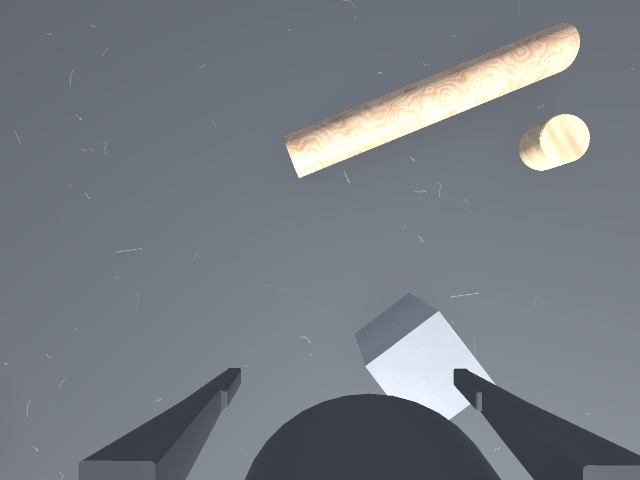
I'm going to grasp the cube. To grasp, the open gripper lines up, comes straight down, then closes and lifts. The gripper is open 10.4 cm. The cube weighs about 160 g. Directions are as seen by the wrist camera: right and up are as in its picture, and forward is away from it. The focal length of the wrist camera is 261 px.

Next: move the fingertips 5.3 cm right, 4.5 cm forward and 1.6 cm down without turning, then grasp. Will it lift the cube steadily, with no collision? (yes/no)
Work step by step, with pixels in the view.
Open fingertips: [340, 365] and [498, 365]
Their height above the table: 4.2 cm
Way in: clear.
The fingers overlap it by 1.4 cm from their tips.
Width at the pads: 7.4 cm
Once gripped, the pads press on it about 25° from head-on.
Weight: about 160 g
Center of mass: [414, 355], 0.3 cm horizontally from the middle of where it's gripped
The pads can hold that.
Answer: yes
